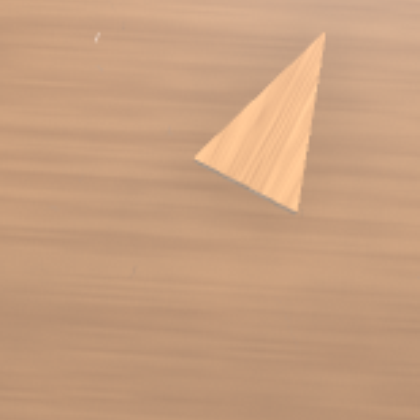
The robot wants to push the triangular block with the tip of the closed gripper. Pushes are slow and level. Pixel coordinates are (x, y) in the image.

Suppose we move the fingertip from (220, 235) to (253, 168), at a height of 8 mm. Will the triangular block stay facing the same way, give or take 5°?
Yes.
